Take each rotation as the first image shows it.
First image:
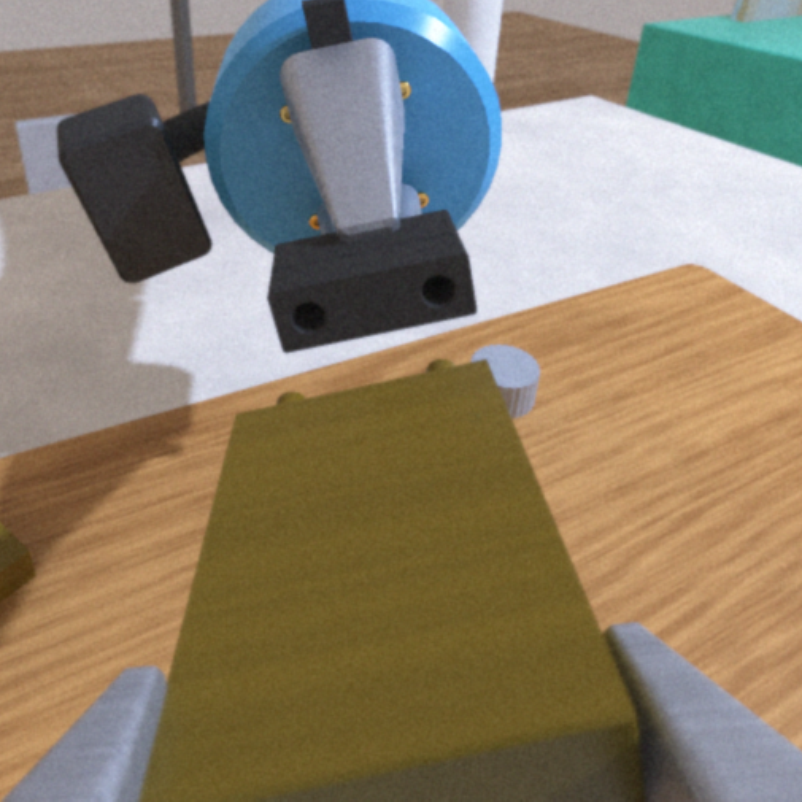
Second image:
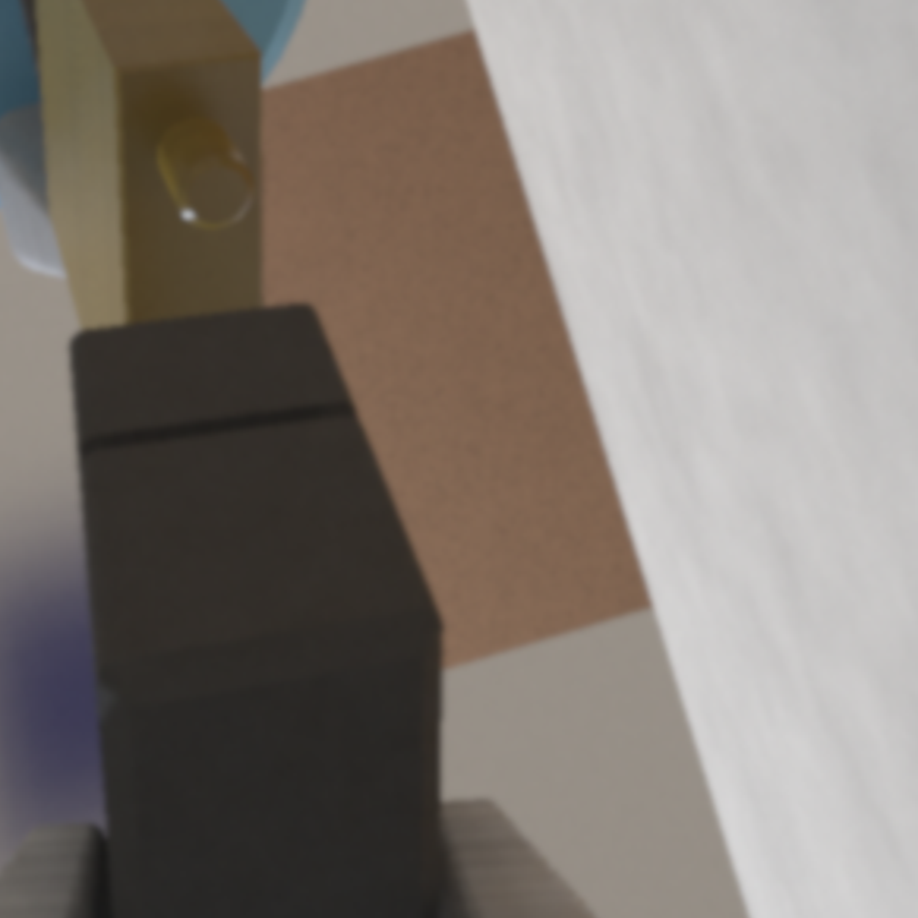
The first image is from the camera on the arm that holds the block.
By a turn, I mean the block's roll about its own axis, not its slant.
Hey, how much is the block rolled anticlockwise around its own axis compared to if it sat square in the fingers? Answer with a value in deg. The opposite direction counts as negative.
+8.9
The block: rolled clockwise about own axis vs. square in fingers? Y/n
No
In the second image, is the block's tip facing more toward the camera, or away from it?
Toward
